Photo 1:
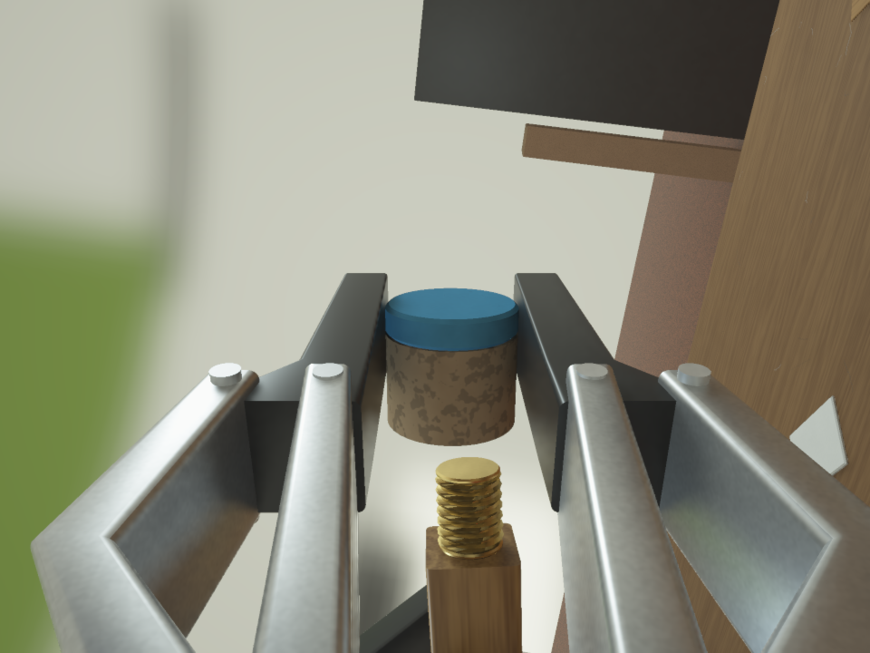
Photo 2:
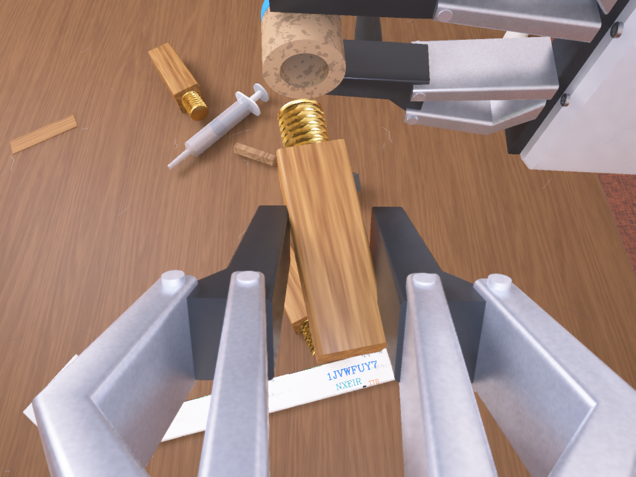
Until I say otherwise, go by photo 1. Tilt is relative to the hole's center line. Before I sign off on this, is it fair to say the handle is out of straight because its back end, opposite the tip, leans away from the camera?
No
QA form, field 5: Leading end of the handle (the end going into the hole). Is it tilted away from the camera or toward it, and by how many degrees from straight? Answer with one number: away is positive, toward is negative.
7°
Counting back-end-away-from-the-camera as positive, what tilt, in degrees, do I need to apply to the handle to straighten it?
7 degrees
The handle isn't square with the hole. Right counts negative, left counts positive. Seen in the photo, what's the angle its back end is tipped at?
-3°
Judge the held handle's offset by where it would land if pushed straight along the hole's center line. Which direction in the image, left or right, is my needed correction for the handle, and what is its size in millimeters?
Left, 4.0 mm
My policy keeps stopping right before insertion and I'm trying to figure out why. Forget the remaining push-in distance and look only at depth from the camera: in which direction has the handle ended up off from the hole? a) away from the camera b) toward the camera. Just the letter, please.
a
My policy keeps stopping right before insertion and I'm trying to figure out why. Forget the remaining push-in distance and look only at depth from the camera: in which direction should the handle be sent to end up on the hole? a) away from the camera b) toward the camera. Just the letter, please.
b
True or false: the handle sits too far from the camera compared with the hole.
True
